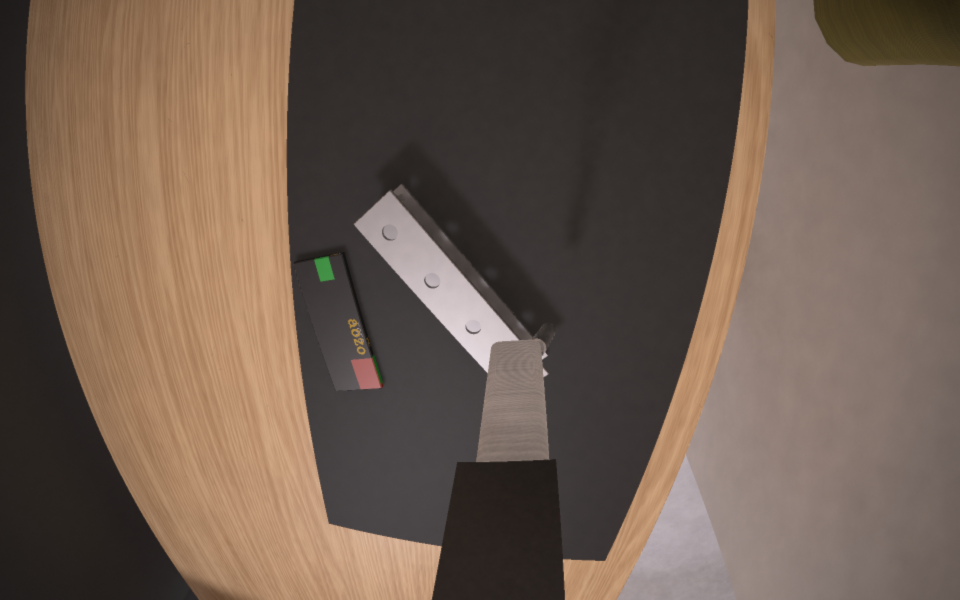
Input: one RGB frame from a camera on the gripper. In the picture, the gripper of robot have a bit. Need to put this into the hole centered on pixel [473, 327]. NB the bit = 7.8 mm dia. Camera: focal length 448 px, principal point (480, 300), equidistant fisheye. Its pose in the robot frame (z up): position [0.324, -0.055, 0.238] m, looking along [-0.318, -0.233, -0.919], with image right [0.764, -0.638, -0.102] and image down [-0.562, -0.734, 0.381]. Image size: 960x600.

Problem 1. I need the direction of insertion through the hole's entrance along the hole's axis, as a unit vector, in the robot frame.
[0.00, 0.00, -1.00]

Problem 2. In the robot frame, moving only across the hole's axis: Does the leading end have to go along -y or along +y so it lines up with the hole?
+y

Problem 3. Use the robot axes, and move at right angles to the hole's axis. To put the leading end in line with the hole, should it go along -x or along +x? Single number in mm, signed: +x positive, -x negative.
-34.0

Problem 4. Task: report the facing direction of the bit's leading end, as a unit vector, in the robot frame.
[-0.01, -0.30, -0.95]

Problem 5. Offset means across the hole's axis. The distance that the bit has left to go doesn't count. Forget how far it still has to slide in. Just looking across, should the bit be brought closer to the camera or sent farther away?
farther away

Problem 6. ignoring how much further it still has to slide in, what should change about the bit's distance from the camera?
make it farther

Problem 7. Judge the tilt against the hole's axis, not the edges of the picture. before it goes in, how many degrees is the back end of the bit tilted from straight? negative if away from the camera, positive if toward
+14°

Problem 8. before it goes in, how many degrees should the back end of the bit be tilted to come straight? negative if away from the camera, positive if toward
-14°

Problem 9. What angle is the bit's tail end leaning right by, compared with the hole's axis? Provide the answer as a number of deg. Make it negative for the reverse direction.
-11
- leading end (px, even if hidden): (548, 330)
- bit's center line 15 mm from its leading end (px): (544, 336)
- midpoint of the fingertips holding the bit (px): (517, 365)
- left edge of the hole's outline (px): (465, 326)
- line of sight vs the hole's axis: 27 deg
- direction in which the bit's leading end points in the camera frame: [0.28, -0.13, 0.95]
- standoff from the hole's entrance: 11.7 mm
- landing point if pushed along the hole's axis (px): (547, 320)
